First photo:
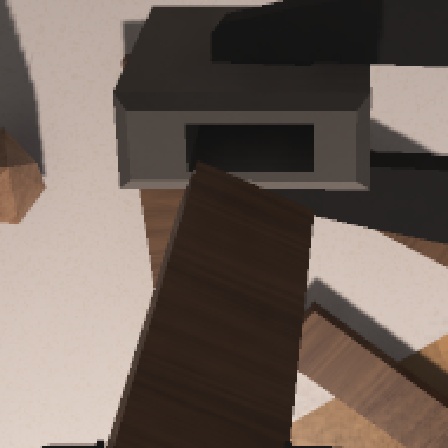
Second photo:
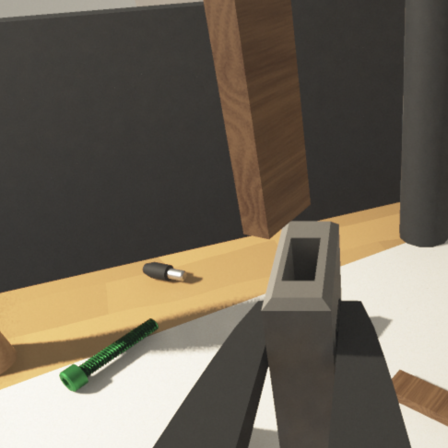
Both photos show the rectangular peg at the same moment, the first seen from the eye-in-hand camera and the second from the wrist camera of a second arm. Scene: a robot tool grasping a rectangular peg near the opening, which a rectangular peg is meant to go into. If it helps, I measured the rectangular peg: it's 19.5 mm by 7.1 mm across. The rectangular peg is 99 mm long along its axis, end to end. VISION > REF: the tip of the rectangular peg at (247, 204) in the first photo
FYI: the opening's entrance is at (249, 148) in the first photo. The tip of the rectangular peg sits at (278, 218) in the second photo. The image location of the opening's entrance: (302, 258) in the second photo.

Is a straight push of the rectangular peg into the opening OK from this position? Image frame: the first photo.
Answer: No. Roll the rectangular peg 24 degrees counterclockwise, as seen from its back end. Shift the rectangular peg 1.2 mm left and 4.9 mm toward the camera. Then guide it straight in.
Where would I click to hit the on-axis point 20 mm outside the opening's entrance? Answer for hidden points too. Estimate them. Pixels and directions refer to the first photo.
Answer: (241, 194)
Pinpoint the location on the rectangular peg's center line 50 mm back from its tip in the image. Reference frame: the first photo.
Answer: (215, 365)
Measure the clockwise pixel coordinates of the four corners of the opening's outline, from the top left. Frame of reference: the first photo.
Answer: (184, 123), (313, 124), (314, 172), (187, 172)
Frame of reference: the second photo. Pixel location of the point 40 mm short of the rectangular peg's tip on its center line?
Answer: (256, 48)
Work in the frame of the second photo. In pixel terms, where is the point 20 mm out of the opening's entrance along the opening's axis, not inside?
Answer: (296, 187)
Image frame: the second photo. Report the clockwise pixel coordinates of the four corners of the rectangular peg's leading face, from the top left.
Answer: (243, 234), (286, 200), (310, 204), (269, 239)
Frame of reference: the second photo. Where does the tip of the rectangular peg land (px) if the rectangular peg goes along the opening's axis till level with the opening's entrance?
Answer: (282, 258)
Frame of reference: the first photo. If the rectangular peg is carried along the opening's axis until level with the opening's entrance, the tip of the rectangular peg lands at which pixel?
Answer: (252, 177)
